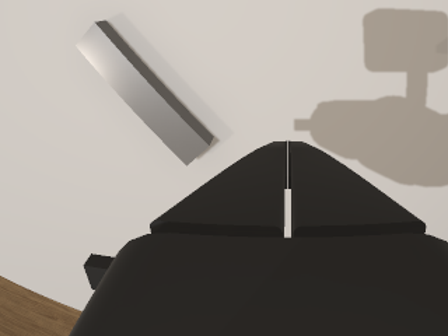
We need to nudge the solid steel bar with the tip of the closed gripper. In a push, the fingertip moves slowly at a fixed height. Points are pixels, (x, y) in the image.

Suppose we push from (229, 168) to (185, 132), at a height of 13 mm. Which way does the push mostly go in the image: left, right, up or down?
left

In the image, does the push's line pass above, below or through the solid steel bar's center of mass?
Through it

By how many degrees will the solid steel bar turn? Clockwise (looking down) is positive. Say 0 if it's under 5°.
0
